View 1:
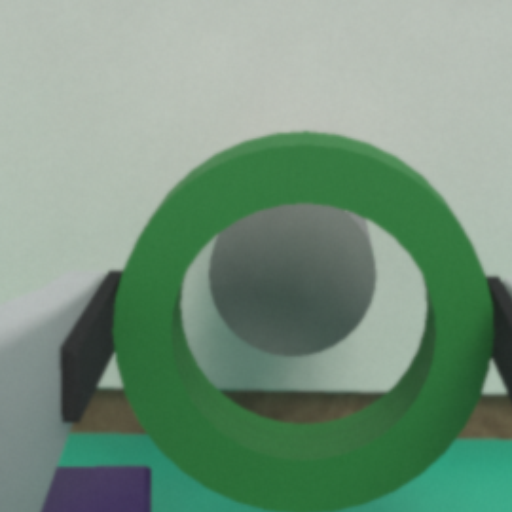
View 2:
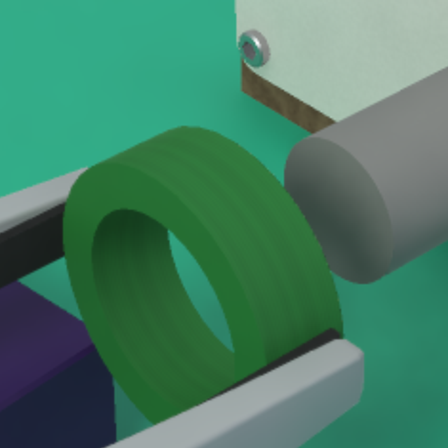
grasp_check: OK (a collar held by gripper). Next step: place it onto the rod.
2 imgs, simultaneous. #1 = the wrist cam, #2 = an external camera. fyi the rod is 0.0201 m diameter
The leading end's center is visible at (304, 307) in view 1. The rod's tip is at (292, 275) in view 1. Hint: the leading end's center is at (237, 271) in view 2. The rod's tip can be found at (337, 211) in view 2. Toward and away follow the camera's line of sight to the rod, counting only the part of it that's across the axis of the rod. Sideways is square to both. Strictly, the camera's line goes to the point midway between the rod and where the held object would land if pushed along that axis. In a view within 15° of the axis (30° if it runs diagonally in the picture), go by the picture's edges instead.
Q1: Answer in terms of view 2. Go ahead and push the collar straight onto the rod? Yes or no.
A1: Yes. It's lined up and straight, so slide it straight on.
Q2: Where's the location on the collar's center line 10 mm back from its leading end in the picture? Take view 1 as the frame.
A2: (303, 329)
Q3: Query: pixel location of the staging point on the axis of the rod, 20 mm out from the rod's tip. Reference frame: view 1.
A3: (290, 315)
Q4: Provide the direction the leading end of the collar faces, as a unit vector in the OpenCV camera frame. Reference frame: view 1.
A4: [-0.01, -0.22, 0.98]
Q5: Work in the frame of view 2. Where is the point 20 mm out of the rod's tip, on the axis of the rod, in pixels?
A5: (216, 276)
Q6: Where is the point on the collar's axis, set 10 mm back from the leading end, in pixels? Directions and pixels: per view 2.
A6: (173, 306)
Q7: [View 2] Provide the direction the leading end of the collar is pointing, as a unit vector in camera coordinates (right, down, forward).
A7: [0.74, -0.35, 0.58]
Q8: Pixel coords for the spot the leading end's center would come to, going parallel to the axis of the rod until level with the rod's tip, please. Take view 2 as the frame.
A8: (345, 212)
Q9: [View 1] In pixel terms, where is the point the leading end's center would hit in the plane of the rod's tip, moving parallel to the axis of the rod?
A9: (304, 272)
